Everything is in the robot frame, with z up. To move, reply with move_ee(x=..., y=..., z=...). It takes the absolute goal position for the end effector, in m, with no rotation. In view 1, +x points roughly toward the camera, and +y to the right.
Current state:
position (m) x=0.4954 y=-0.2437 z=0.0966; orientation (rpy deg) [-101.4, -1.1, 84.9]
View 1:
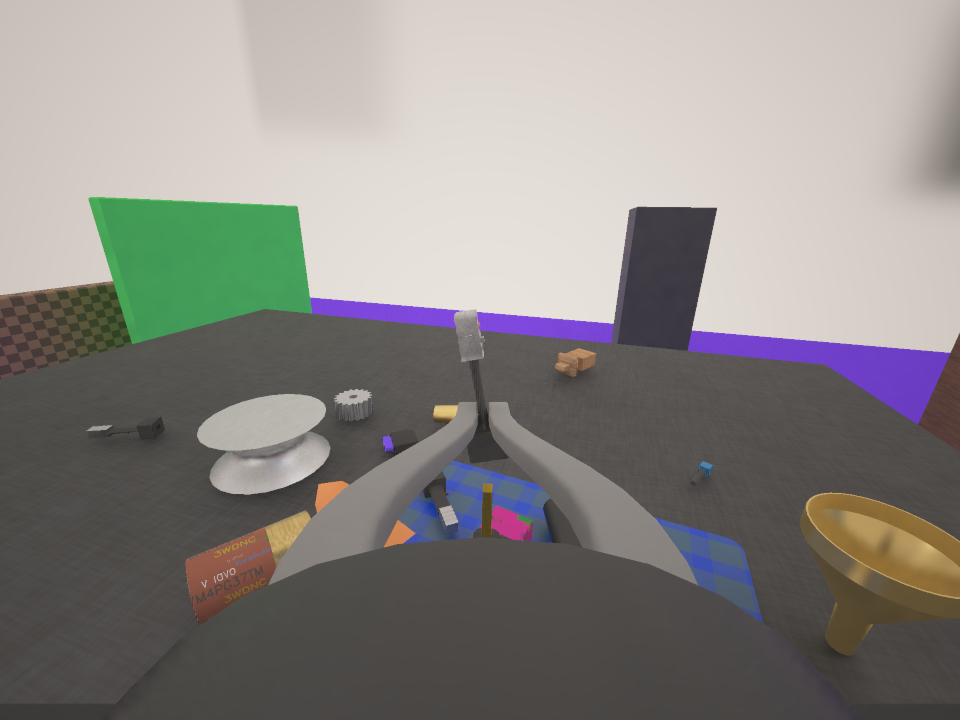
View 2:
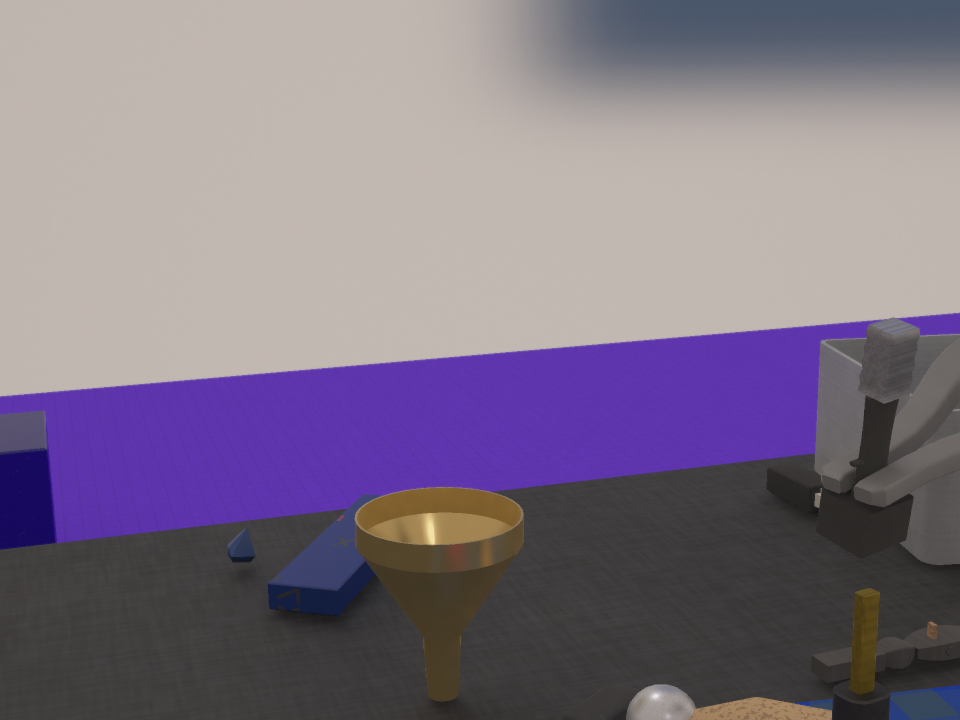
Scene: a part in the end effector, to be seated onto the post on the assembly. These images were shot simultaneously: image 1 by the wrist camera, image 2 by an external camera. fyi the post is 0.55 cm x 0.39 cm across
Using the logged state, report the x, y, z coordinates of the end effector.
x=0.4954 y=-0.2437 z=0.0966

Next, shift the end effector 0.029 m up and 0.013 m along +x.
move_ee(x=0.5084, y=-0.2437, z=0.1256)

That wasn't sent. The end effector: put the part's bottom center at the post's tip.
move_ee(x=0.4985, y=-0.2443, z=0.0810)
